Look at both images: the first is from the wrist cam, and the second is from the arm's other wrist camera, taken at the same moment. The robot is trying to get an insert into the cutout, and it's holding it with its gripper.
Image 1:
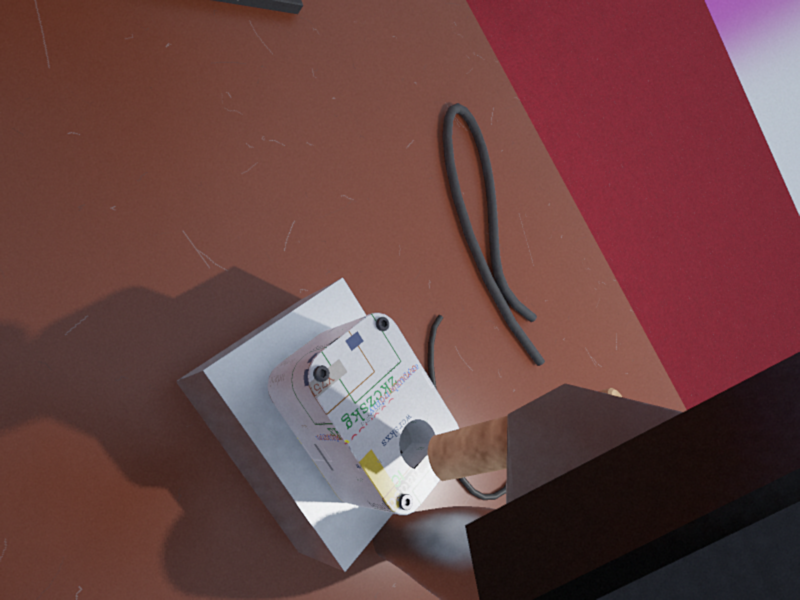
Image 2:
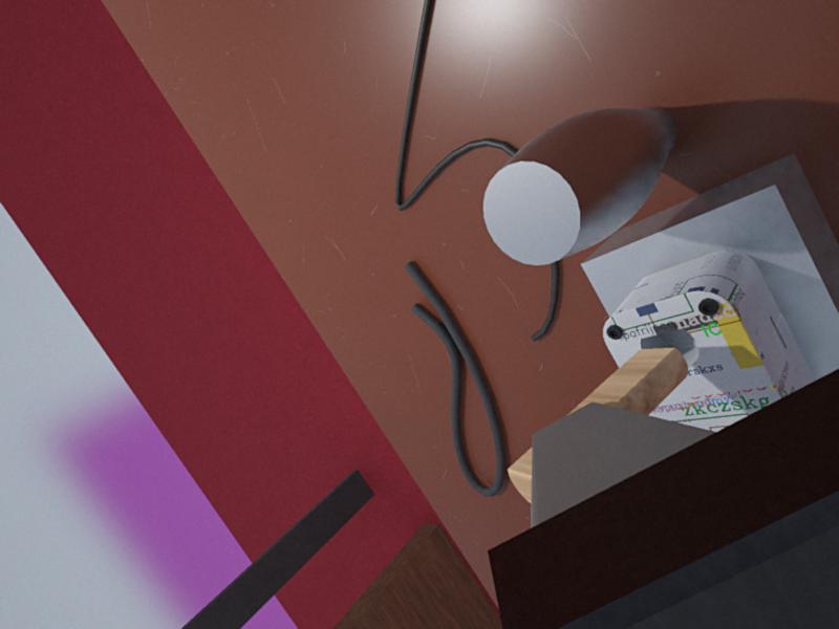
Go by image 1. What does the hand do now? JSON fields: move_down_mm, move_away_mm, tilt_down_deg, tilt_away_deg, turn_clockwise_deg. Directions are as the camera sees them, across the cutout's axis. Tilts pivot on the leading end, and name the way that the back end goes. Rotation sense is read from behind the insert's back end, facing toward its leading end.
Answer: {"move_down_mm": -4.2, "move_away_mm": 1.2, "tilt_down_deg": 12, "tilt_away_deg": -13, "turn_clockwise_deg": -1}
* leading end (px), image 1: [440, 458]
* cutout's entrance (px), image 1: [418, 444]
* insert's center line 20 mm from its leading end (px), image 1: [495, 445]
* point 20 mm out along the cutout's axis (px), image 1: [460, 444]
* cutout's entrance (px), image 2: [668, 348]
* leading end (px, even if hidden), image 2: [664, 359]
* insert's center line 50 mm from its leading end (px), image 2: [547, 470]
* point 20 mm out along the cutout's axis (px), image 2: [647, 382]
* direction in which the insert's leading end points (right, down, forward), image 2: [0.77, -0.52, 0.38]
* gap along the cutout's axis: 12.5 mm
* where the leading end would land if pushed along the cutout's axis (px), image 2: [677, 338]
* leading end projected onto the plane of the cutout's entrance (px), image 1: [415, 457]
